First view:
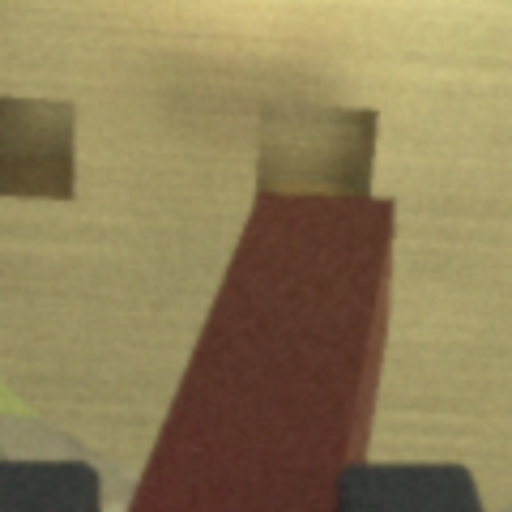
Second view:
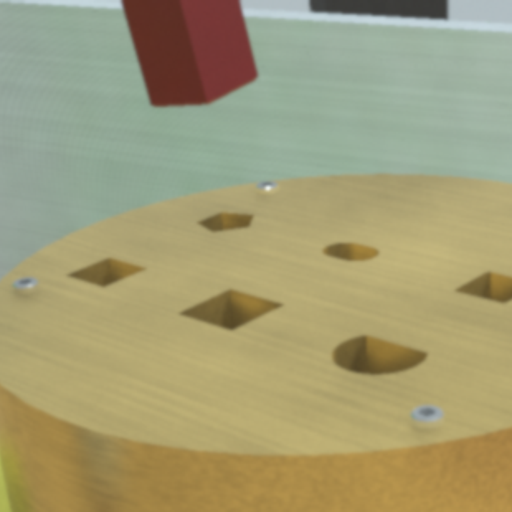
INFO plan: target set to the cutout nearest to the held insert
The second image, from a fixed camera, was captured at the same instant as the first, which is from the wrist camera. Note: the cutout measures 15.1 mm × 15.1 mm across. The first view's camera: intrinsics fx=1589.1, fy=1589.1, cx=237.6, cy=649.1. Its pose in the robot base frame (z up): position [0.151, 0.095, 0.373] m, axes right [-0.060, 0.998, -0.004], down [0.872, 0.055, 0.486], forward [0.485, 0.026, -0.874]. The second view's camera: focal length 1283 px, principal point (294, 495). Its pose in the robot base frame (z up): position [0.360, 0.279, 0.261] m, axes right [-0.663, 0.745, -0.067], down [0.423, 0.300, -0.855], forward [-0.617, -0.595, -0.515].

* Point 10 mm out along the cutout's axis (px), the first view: (318, 184)
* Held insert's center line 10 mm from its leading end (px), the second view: (190, 38)

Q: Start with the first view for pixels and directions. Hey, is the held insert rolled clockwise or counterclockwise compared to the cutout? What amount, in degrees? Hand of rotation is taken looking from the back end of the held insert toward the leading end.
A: Counterclockwise, 3.2 degrees

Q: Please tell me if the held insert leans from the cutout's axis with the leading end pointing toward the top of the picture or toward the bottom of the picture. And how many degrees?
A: Up, 5.2 degrees

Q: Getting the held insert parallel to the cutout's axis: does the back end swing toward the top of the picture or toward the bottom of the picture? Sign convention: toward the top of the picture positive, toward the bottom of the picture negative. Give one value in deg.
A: 5.2
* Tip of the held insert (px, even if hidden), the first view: (325, 259)
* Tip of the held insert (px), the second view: (205, 94)
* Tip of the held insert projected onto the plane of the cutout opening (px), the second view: (227, 309)
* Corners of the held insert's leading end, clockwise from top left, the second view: (156, 107), (203, 84), (254, 80), (208, 104)
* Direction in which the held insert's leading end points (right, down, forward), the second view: [0.23, 0.84, 0.49]

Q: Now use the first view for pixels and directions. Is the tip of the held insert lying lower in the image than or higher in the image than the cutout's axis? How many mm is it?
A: Lower, 0.6 mm

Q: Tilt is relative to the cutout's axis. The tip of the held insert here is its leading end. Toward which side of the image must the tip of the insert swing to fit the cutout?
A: Left
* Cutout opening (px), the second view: (231, 309)
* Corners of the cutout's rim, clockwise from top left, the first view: (260, 102), (379, 110), (367, 228), (253, 221)
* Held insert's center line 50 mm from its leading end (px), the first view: (264, 479)
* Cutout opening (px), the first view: (315, 166)
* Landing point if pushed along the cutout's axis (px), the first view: (311, 171)
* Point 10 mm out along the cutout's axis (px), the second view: (226, 261)

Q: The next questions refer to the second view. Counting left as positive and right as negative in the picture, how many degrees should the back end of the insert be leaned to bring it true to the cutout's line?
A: -9.4°
